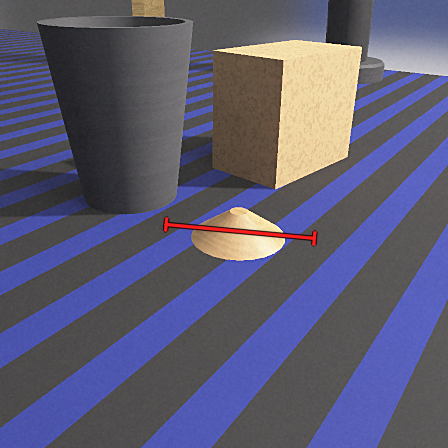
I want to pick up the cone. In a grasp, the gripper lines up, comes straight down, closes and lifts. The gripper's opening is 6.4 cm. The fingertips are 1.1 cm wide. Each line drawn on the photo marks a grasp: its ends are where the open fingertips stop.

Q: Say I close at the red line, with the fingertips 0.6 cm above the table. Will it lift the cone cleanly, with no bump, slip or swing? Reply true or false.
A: false
